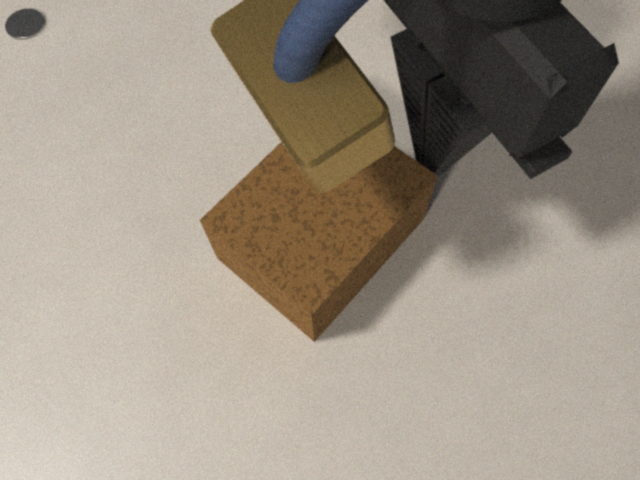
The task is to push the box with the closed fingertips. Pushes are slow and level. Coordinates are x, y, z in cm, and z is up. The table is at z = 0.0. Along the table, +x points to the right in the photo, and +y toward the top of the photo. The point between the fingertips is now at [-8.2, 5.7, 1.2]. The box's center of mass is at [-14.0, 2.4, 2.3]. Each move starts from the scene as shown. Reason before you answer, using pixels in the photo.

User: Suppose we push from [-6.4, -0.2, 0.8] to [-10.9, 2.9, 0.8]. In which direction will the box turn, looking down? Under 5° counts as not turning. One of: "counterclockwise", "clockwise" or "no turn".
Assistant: Center of mass: [320, 219]
Path: [473, 278] to [379, 222]
Looking along the push, its line passes 2.2 cm right of the center of mass.
Pushing on the right turns it counterclockwise.
Answer: counterclockwise

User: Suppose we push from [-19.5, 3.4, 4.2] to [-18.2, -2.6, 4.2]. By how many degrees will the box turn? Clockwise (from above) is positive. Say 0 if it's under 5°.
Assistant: Center of mass: [320, 219]
Path: [203, 184] to [222, 304]
Looking along the push, its line passes 5.2 cm right of the center of mass.
Pushing on the right turns it counterclockwise.
Answer: -28
